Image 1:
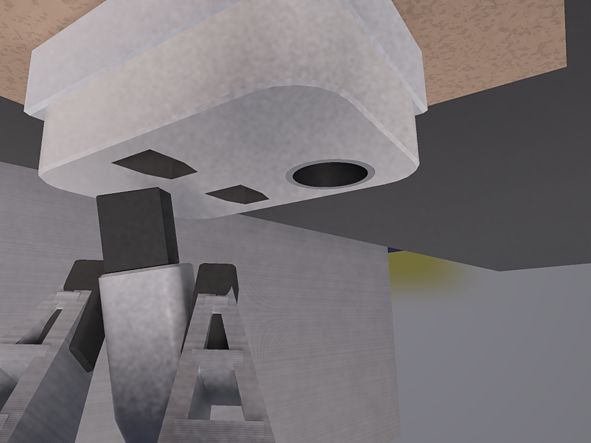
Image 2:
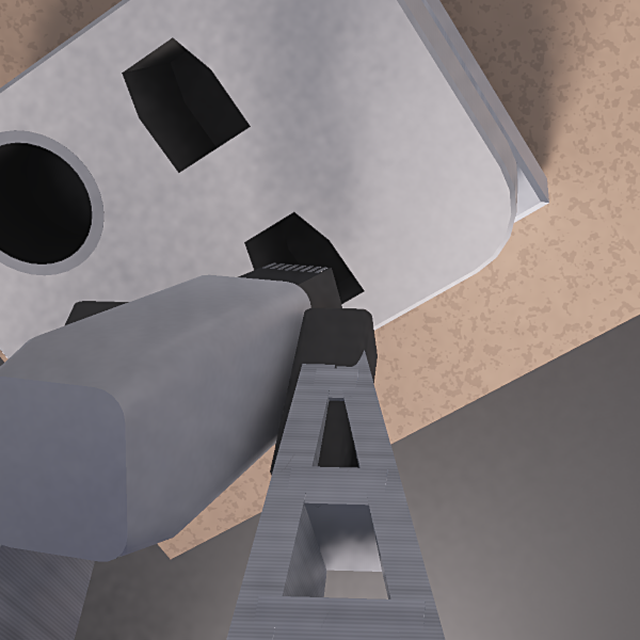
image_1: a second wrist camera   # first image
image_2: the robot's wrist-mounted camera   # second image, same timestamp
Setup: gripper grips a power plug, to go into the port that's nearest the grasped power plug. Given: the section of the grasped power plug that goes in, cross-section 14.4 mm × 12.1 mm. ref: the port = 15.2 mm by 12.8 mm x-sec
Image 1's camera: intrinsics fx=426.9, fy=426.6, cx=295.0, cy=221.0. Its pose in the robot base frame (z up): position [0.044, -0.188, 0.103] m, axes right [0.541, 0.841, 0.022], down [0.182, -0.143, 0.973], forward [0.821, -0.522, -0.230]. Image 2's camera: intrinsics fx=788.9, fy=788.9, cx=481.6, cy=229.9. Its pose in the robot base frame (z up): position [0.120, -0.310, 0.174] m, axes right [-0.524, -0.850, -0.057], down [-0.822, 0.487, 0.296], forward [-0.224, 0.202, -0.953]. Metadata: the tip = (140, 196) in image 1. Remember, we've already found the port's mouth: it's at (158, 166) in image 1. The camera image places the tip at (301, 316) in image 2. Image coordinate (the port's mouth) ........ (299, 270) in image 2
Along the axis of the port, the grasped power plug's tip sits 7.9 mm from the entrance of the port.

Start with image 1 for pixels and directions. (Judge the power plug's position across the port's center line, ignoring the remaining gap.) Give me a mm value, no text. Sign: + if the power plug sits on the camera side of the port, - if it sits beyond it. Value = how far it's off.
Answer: 2.8
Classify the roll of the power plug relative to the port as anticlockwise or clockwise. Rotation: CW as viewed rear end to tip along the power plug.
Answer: Clockwise
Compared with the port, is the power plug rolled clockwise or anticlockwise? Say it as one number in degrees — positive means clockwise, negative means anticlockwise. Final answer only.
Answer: 33
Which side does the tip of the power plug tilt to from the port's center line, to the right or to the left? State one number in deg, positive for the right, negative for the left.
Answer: -10
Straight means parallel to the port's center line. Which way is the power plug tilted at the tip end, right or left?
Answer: Left
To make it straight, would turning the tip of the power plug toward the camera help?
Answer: No
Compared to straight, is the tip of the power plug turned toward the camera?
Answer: Yes
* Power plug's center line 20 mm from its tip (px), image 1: (151, 291)
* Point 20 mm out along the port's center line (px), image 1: (153, 255)
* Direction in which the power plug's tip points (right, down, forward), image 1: [-0.15, -0.99, 0.07]
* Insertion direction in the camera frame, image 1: [-0.02, -0.97, 0.23]
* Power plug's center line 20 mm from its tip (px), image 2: (230, 360)
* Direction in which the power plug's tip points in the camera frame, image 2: [0.18, -0.14, 0.97]
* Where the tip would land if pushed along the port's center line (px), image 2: (316, 295)
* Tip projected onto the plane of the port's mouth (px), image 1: (142, 160)
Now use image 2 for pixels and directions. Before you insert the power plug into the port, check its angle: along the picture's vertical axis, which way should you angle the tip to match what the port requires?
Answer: Up
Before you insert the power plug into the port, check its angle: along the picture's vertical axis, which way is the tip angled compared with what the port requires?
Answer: Down
